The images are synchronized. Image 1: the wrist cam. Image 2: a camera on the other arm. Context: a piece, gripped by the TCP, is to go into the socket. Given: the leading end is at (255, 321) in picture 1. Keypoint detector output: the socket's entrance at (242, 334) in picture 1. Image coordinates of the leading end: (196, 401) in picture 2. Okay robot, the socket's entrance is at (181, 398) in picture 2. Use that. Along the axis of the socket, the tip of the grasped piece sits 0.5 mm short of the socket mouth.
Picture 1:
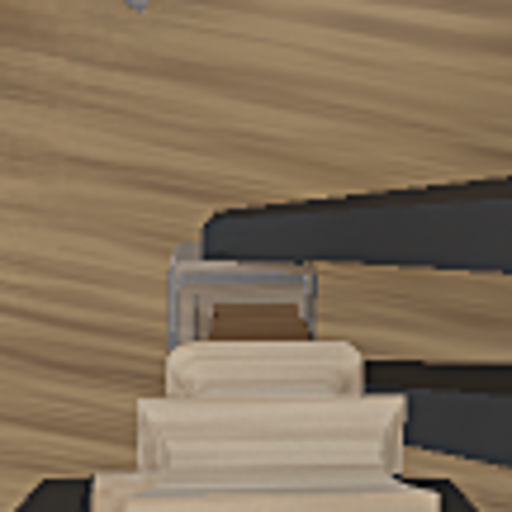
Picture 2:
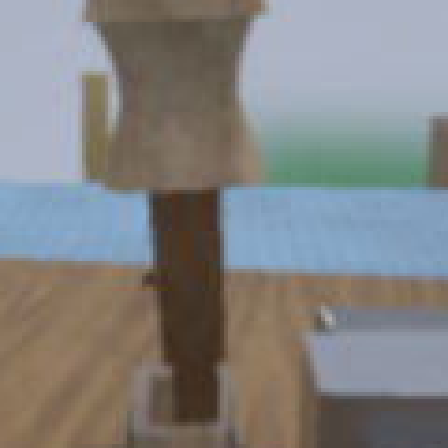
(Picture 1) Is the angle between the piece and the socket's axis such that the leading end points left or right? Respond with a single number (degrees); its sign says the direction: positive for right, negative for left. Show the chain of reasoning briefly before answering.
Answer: Leading end at (255, 321)
50 mm back along its center line: (271, 471)
If it were straight, that would be at (258, 446)
The difference has a component of 12.7 px right
At about 8.95 px/mm, that's 12.7 / 8.95 = 1.4 mm
Its rear end leans asin(1.4 / 50) = 2° that way, so its leading end points left
=> -2

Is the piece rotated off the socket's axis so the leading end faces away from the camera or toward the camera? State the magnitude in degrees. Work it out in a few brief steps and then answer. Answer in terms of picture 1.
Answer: If it were straight, the piece would be seen about 16° from end-on
It's seen about 20° from end-on
Its rear end leans 20 - 16 = 4° away from the camera, so its leading end points toward the camera
=> 4° toward

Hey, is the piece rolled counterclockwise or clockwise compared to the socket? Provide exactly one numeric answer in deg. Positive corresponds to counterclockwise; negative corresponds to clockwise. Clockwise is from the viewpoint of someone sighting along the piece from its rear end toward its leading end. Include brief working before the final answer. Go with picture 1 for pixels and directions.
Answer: Across its leading end, its midline runs from (216, 322) to (294, 321)
Matched to the socket, that would run from (216, 321) to (294, 322)
So it's rolled about 1° counterclockwise
=> 1

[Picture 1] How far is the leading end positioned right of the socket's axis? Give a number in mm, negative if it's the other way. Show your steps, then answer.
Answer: Leading end at (255, 321), socket at (242, 334)
Gap along the axis ≈ 0.5 mm
Pushed straight in, it lands at (255, 320)
Its miss has a component of 13.5 px right
Scale that way ≈ 6.95 px/mm
Offset = 13.5 / 6.95 = 1.9 mm
=> 1.9

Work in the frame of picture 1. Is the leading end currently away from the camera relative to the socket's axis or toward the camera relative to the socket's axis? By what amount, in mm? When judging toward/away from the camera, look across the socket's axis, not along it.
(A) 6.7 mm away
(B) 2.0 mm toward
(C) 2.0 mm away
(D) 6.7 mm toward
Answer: B

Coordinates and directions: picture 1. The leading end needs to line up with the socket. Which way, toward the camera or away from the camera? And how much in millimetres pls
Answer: 2.0 mm away

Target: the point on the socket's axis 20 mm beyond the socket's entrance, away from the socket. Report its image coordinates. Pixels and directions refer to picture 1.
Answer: (241, 377)

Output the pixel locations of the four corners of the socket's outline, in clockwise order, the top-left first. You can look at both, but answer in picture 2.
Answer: (154, 376), (207, 376), (209, 422), (151, 422)

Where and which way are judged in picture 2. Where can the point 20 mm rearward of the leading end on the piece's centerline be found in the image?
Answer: (188, 254)

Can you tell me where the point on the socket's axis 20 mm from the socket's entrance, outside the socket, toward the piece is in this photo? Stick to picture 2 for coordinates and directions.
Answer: (181, 250)

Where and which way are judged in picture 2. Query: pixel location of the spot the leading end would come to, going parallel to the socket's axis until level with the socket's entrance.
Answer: (196, 405)

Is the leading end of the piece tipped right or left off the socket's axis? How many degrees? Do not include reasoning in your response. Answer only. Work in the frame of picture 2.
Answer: 3° right

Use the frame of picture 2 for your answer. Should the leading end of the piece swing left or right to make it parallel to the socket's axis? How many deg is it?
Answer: 3° left
